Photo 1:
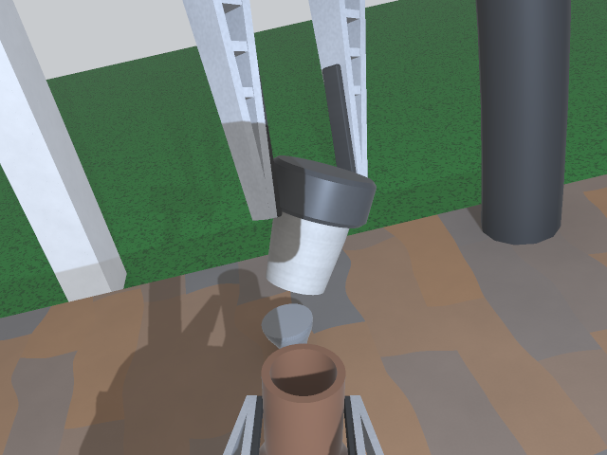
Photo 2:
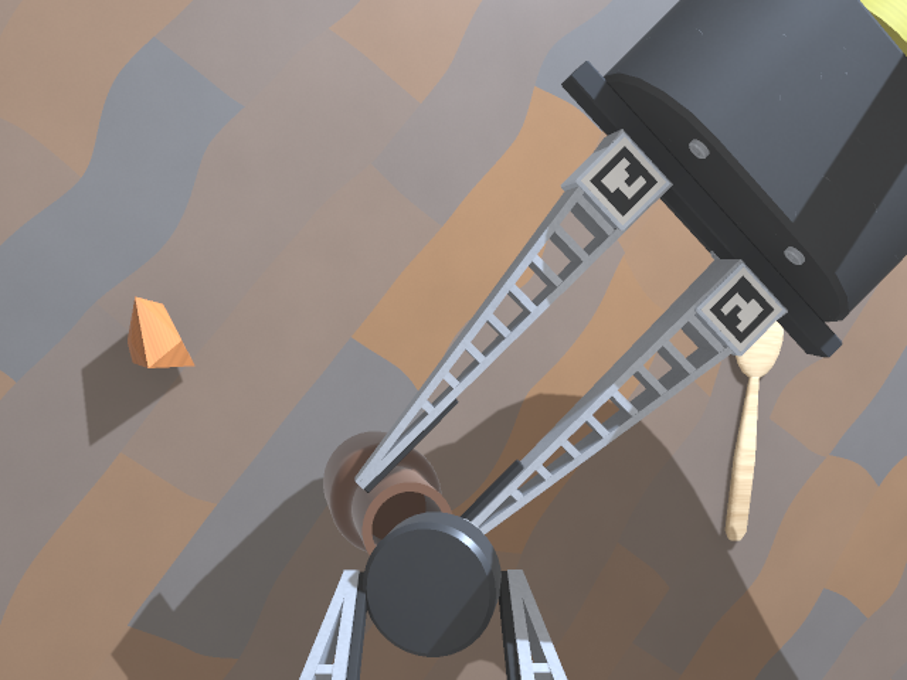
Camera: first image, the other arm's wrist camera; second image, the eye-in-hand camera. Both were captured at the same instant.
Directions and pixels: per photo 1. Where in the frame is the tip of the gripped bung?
[295, 282]
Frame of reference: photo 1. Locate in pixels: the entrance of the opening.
[303, 371]
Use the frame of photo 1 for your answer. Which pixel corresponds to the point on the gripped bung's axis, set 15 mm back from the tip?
[311, 221]
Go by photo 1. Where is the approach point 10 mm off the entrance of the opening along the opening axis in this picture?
[303, 341]
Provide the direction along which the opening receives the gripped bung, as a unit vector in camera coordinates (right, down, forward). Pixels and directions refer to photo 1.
[0.00, 0.87, 0.49]
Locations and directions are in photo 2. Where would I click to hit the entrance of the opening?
[408, 528]
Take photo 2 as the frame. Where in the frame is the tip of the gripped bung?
[454, 550]
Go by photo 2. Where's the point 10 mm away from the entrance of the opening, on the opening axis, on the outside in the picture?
[415, 537]
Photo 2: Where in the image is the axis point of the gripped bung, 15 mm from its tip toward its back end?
[440, 571]
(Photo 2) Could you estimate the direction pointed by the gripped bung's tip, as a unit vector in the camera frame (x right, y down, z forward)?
[0.18, -0.02, 0.98]
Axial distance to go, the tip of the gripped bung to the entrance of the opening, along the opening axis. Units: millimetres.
31.4 mm
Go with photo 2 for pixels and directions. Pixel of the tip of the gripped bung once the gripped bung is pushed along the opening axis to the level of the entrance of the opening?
[427, 520]
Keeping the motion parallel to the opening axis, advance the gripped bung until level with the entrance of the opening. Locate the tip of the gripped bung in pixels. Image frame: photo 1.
[295, 383]
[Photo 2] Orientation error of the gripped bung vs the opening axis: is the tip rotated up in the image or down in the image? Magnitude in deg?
1° up
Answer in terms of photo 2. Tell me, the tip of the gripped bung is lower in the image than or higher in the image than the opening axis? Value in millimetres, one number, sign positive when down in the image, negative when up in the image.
-1.9
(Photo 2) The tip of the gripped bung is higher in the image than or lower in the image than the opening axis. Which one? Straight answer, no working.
Higher
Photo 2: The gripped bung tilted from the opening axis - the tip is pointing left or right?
Right
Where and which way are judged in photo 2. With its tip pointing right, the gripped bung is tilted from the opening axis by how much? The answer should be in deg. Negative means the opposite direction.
22
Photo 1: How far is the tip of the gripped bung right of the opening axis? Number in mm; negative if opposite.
-2.0
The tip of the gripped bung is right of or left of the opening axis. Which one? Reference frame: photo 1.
Left
